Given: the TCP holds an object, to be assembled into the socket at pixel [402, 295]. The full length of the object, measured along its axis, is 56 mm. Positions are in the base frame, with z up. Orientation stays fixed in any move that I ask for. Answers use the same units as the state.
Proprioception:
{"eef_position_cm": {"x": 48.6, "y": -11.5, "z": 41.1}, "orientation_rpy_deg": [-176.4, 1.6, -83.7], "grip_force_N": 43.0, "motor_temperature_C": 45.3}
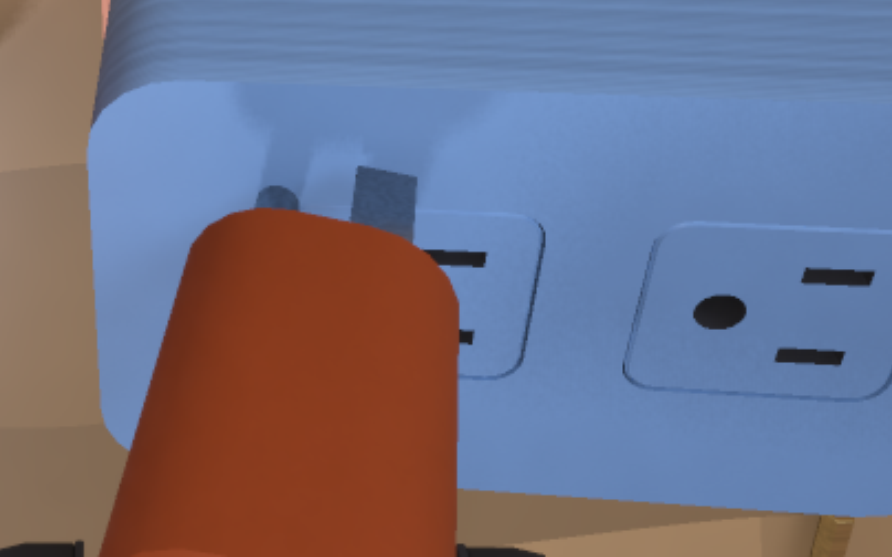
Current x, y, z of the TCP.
{"x": 48.6, "y": -11.5, "z": 41.1}
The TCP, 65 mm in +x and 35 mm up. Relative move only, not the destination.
{"x": 6.5, "y": 0.0, "z": 3.5}
